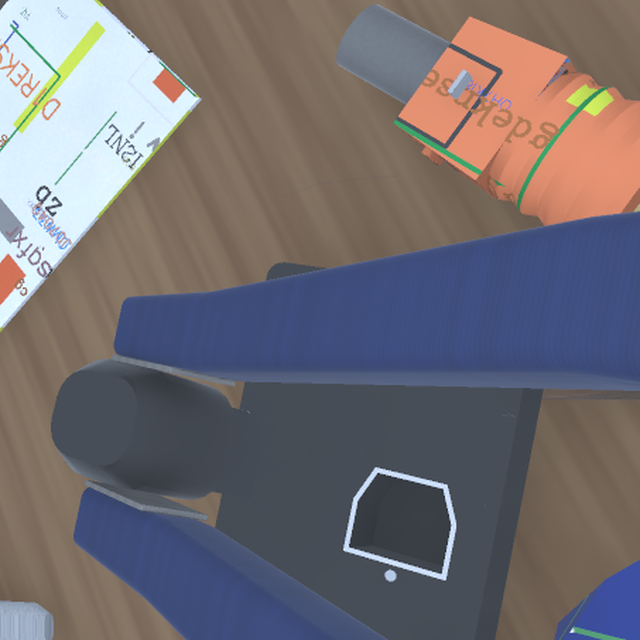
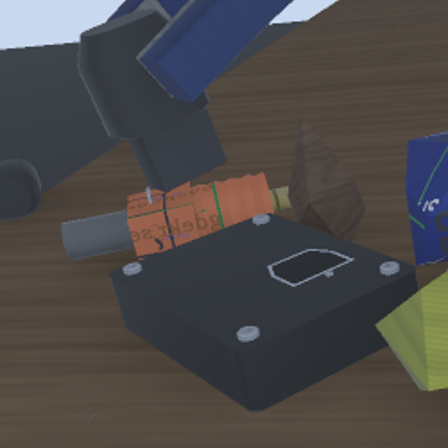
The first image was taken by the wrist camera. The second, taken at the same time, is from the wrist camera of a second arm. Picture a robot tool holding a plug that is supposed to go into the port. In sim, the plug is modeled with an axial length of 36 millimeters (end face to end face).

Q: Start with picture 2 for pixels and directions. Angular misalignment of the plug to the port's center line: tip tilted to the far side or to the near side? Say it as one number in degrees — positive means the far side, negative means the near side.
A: 1
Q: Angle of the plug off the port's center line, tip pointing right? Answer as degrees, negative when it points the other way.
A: 9
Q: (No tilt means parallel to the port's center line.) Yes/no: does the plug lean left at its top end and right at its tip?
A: yes
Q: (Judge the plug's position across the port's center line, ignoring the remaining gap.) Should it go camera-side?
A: No.
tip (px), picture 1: (220, 447)
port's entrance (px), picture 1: (402, 520)
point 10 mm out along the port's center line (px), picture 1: (384, 520)
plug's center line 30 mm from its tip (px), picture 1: (115, 422)
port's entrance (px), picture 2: (306, 265)
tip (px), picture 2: (183, 173)
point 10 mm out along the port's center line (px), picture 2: (299, 229)
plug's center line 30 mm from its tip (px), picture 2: (129, 48)
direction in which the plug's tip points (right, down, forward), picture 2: [0.26, 0.84, 0.48]
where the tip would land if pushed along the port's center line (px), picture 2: (213, 292)
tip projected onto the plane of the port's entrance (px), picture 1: (288, 455)
